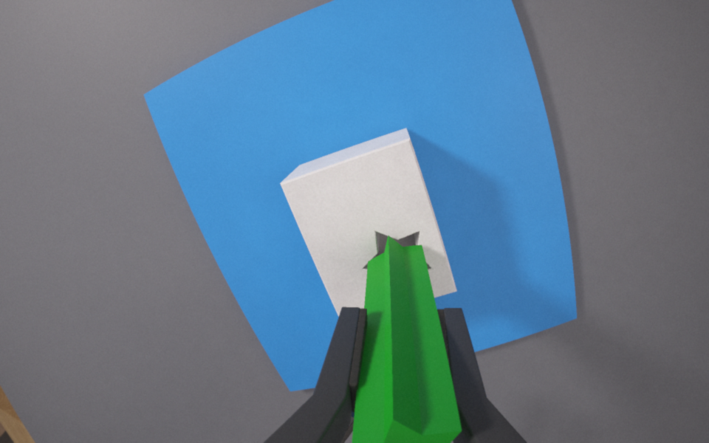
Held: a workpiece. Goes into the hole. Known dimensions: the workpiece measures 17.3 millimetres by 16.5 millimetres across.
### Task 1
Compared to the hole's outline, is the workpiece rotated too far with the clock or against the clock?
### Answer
with
